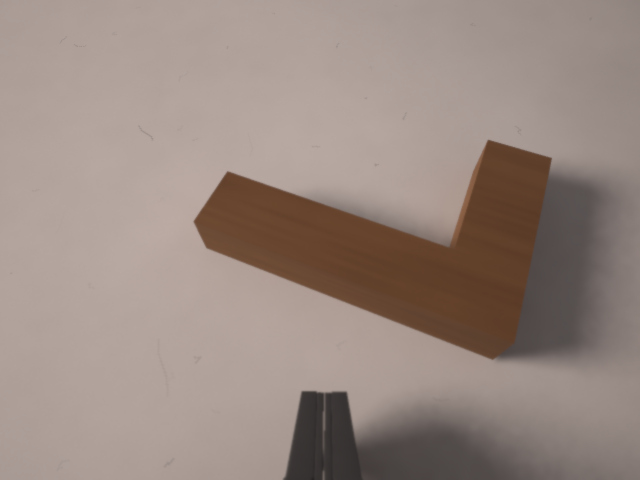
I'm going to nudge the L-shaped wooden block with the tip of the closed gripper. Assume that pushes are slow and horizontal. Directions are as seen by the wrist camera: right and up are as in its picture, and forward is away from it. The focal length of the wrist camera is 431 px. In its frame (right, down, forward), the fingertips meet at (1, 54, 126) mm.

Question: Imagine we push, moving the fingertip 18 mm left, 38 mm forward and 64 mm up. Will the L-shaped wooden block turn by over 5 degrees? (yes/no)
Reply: yes

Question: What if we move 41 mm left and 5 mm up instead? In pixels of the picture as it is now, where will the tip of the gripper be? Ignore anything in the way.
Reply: (185, 408)
